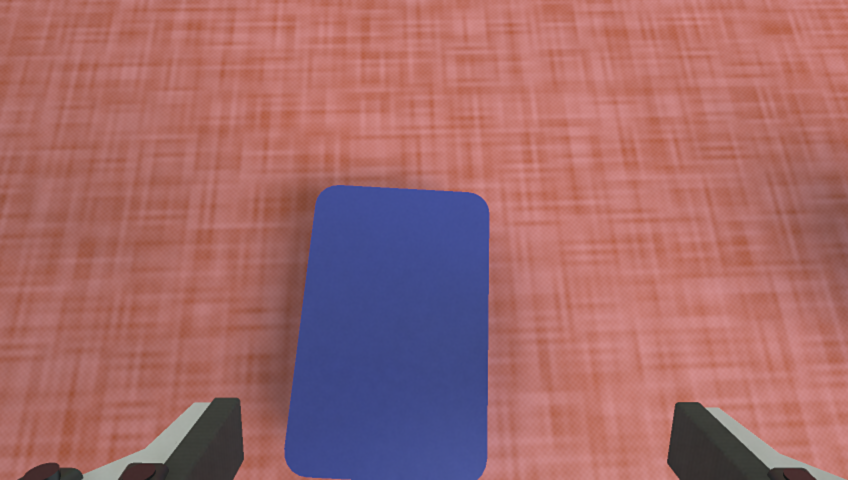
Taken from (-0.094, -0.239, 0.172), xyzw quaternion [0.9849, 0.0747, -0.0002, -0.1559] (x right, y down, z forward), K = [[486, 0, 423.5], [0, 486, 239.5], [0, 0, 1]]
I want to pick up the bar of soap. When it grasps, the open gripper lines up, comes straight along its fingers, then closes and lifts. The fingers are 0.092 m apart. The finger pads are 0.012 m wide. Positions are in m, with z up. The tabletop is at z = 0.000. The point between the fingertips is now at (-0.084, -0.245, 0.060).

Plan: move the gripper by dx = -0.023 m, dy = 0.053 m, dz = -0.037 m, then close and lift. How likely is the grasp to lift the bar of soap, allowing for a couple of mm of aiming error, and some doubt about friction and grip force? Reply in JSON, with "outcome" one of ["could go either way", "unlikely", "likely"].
{"outcome": "likely"}

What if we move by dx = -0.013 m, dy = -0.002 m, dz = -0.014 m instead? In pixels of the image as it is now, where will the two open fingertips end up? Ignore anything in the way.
(206, 426) and (586, 430)

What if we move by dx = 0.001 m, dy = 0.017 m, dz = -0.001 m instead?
(268, 349) and (671, 354)

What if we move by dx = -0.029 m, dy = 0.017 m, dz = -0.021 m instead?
(177, 340) and (521, 345)

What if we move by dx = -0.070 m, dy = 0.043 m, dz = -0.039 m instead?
(103, 244) and (391, 248)
